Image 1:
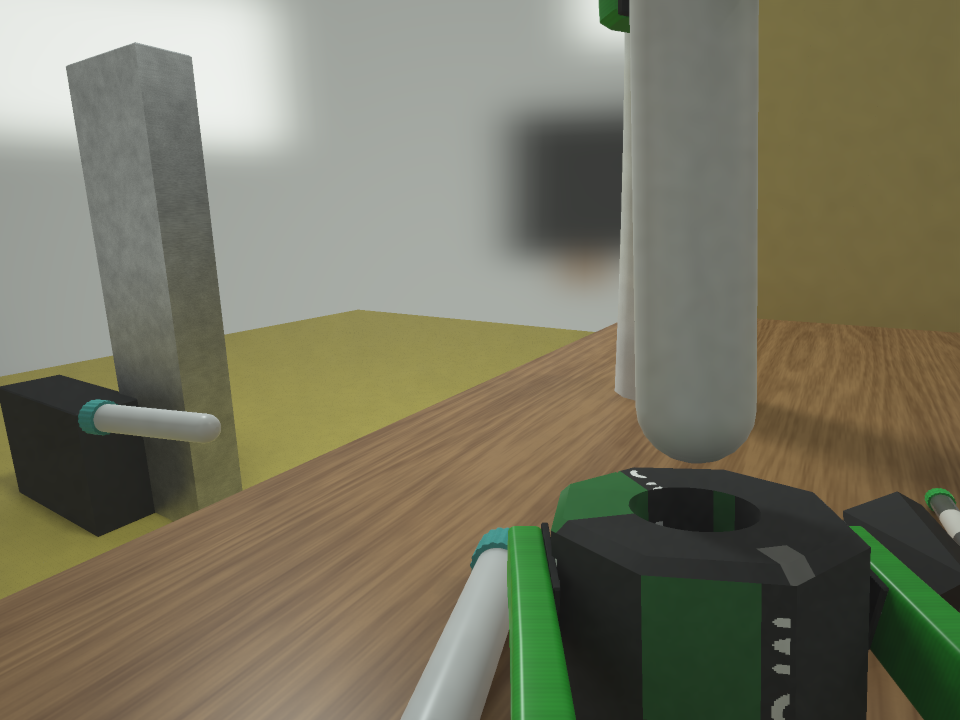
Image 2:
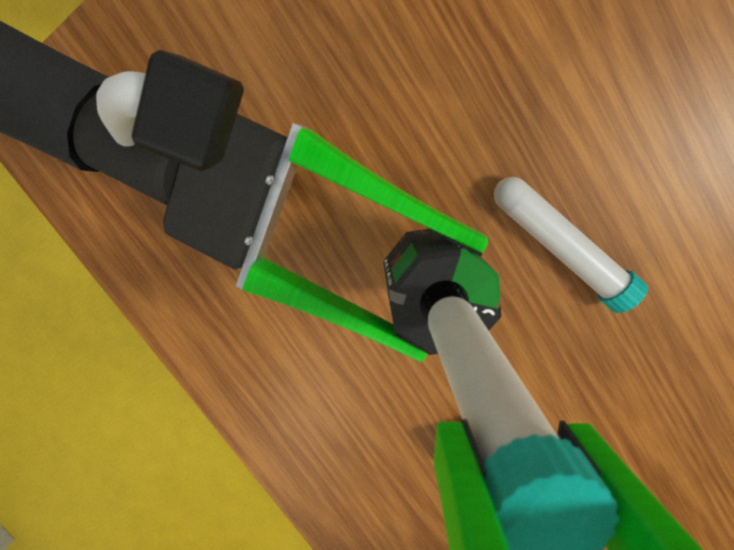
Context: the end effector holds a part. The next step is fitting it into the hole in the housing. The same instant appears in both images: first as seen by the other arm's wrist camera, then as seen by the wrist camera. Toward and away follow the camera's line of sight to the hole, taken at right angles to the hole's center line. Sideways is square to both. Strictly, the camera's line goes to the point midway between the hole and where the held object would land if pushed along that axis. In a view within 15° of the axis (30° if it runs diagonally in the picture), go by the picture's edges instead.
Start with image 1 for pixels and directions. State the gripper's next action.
It's lined up and straight, so slide it straight in.
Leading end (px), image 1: (694, 460)
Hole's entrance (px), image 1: (692, 507)
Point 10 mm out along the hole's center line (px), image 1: (692, 455)
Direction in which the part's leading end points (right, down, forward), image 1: [0.04, 0.99, 0.09]
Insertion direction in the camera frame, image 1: [0.04, 0.99, 0.10]
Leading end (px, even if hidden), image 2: (447, 311)
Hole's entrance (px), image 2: (444, 303)
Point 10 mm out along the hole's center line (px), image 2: (448, 311)
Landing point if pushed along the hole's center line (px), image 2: (443, 304)
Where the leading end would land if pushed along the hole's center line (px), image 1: (694, 507)

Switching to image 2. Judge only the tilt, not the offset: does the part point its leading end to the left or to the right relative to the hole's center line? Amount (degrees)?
0.0 degrees
